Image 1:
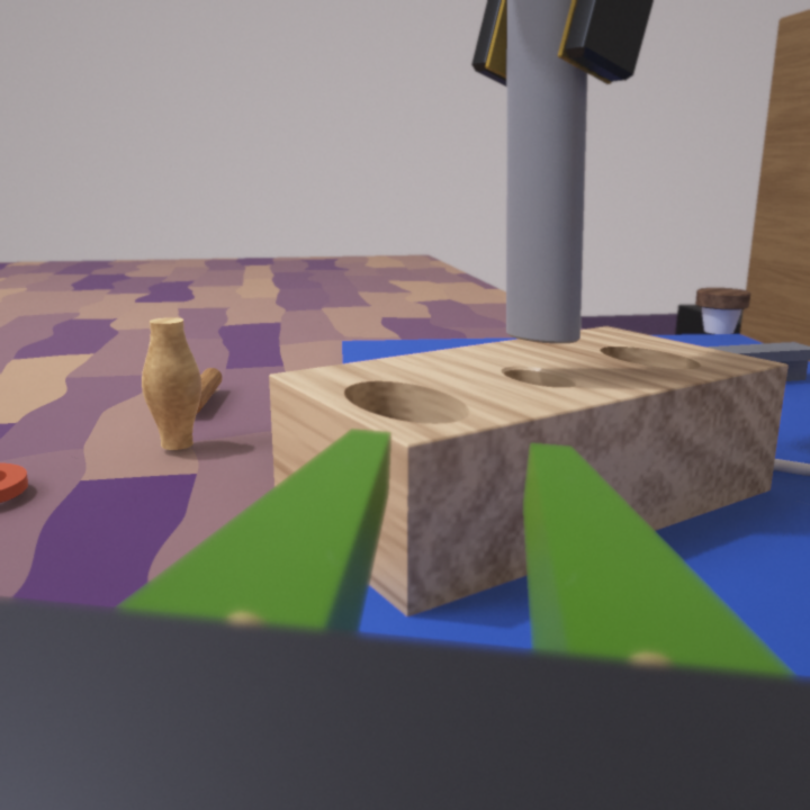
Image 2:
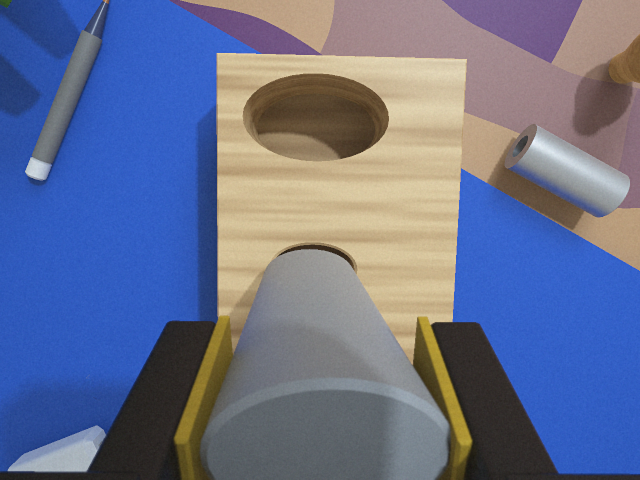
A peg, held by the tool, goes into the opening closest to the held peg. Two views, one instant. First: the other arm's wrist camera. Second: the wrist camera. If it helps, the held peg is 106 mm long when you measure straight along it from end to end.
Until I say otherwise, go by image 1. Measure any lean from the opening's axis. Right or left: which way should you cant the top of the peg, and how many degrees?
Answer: Right, 1.9 degrees

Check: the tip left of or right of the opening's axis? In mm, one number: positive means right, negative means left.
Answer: 0.3

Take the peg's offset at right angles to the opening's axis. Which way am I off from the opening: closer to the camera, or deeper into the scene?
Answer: Closer to the camera.

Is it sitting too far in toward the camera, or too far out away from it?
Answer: Too far in toward the camera

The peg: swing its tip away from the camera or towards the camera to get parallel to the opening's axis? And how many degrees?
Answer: away, 1.3°
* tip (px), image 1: (542, 337)
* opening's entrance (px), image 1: (539, 376)
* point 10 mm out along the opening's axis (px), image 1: (540, 346)
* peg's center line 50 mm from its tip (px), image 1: (544, 177)
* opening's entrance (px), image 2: (313, 269)
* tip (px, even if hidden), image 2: (309, 274)
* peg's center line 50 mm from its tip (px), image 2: (313, 316)
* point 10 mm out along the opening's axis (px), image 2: (312, 274)
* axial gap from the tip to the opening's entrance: 13.5 mm
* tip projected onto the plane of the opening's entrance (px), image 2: (309, 267)
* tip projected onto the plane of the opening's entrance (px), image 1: (540, 377)

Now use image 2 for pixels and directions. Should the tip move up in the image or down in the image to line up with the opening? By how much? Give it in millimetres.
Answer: down, 0.8 mm
